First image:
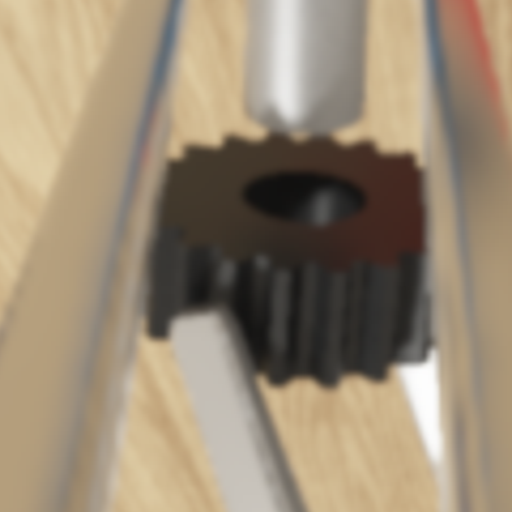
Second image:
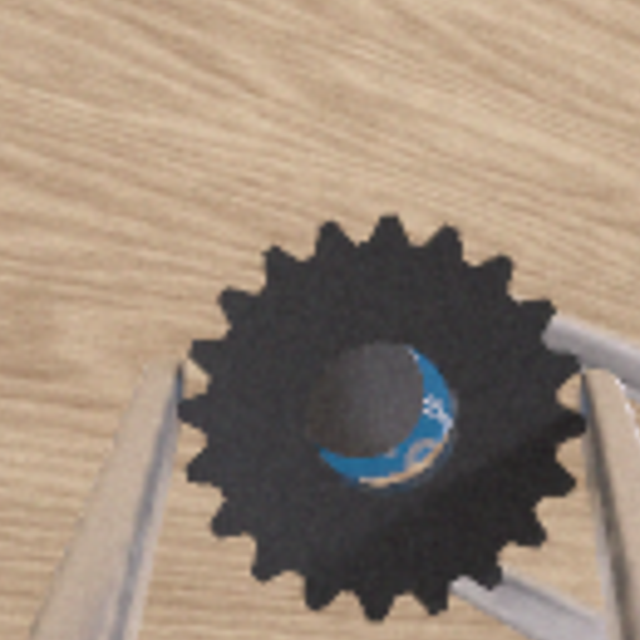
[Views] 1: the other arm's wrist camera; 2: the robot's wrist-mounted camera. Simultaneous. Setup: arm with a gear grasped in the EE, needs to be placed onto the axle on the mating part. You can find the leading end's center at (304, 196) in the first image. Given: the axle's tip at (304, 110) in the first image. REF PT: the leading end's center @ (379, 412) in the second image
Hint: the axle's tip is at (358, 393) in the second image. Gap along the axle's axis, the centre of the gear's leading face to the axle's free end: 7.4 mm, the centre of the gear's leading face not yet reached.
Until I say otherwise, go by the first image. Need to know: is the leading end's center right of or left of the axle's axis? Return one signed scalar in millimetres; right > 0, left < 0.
0.2
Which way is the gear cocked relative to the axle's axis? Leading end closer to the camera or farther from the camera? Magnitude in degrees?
0°
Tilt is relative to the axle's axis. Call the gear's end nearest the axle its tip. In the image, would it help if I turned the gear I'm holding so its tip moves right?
No
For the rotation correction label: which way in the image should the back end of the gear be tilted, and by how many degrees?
Right, 2°
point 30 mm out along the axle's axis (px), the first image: (297, 404)
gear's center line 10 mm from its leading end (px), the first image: (298, 296)
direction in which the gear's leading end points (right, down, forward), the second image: [-0.01, 0.09, 1.00]
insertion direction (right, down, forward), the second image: [0.01, 0.07, 1.00]
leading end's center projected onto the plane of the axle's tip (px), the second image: (379, 406)
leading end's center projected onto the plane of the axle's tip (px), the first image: (306, 119)
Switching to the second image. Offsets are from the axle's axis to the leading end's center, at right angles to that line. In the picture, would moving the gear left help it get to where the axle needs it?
Yes
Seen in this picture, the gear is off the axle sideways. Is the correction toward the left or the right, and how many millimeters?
Toward the left, 1.7 mm
